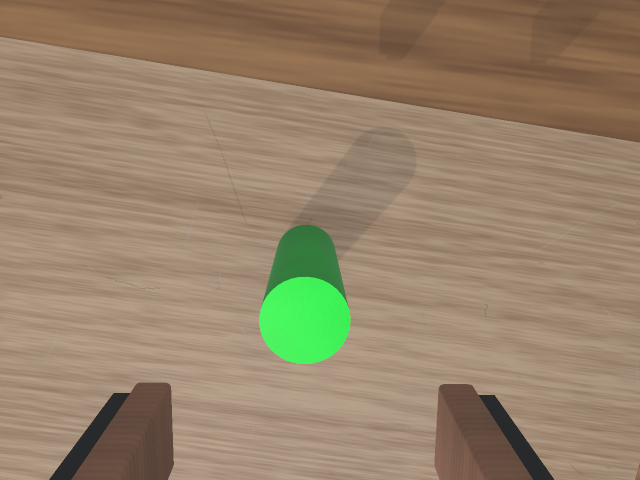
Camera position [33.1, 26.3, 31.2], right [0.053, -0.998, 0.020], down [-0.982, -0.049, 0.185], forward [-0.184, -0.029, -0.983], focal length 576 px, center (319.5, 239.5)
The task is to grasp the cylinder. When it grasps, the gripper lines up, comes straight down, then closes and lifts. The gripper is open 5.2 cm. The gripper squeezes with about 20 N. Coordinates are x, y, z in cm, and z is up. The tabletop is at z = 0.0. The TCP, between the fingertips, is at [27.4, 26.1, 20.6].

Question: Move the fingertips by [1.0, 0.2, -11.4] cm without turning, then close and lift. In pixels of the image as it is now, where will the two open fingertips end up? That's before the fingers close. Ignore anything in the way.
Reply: [236, 255] and [369, 256]

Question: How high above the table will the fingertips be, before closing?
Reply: 9.2 cm

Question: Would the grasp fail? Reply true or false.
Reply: true
